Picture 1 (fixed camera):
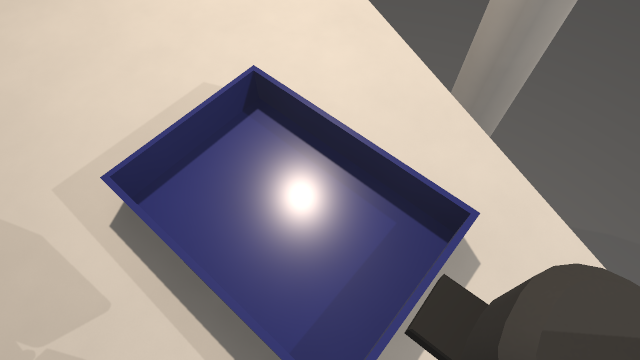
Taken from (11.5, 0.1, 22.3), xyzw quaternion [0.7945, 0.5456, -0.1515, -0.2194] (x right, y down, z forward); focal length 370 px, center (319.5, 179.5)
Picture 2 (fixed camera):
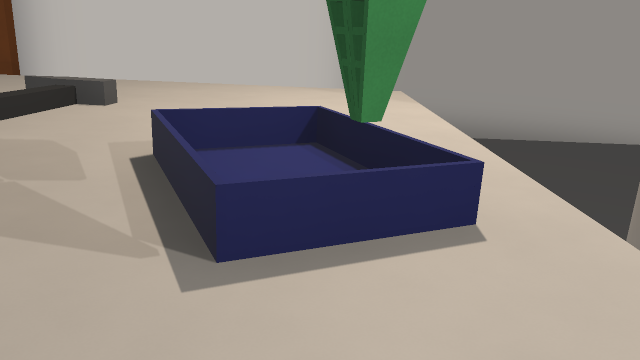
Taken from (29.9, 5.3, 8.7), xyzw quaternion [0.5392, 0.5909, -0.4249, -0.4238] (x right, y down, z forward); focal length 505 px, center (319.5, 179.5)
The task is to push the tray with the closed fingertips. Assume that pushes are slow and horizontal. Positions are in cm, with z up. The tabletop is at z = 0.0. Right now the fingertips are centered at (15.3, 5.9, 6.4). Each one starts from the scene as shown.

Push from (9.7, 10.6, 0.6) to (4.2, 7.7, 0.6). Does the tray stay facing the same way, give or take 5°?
No.

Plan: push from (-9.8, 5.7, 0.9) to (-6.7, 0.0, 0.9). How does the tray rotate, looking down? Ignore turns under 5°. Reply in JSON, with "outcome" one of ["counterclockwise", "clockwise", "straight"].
{"outcome": "counterclockwise"}

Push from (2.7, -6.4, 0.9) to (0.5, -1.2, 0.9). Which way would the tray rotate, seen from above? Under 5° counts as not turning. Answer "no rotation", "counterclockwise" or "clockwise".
clockwise
